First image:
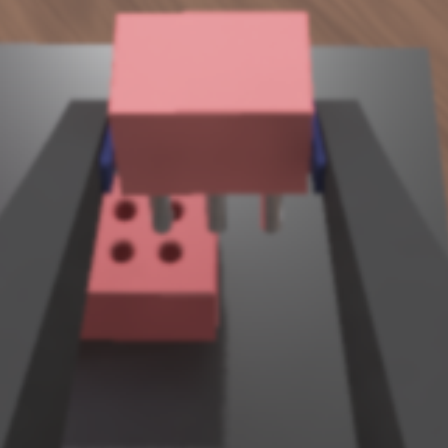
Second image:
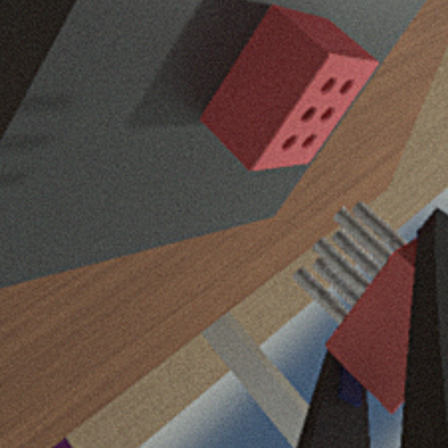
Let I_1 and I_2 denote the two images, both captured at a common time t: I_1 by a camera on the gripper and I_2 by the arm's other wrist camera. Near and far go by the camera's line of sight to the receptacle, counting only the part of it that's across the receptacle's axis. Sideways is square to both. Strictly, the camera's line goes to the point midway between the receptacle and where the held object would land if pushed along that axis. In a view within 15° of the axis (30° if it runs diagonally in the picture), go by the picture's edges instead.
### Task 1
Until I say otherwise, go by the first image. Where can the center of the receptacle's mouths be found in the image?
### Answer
(123, 230)
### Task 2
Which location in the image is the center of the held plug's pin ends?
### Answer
(216, 202)
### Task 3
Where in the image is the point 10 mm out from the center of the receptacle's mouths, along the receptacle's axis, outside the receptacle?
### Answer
(118, 199)
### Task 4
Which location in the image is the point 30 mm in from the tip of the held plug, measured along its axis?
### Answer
(211, 70)
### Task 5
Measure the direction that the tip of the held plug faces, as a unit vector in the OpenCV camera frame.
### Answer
[0.02, 0.61, 0.80]
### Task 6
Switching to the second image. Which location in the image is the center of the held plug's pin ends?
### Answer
(327, 238)
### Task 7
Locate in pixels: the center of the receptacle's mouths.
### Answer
(318, 114)
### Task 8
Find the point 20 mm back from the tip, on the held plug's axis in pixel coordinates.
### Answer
(398, 306)
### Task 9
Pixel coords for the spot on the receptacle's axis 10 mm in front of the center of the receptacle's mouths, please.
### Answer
(348, 143)
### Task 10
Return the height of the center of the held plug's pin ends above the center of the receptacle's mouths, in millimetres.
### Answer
21.3 mm
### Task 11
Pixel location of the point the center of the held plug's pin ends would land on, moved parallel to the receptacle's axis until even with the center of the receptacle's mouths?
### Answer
(262, 171)
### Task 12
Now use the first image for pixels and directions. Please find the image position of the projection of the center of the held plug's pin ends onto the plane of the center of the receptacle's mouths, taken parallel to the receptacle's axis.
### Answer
(217, 269)
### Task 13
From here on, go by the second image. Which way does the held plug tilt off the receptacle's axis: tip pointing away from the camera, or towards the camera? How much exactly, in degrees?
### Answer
Towards, 2°
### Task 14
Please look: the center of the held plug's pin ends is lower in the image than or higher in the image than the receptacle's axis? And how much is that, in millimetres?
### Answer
Lower, 17.5 mm
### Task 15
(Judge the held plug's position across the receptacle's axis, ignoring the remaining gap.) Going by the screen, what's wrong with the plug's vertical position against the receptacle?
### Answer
It's low
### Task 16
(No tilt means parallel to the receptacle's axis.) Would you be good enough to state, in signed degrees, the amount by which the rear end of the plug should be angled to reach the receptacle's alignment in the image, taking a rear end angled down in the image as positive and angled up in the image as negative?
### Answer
+2°
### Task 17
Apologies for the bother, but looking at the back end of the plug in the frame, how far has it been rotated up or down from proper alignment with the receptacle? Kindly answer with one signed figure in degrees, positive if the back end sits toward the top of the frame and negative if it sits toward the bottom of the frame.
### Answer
+2°
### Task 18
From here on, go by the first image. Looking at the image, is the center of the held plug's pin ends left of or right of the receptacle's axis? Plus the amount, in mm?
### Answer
Right, 15.0 mm
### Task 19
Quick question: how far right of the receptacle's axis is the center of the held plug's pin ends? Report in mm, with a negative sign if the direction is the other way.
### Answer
15.0
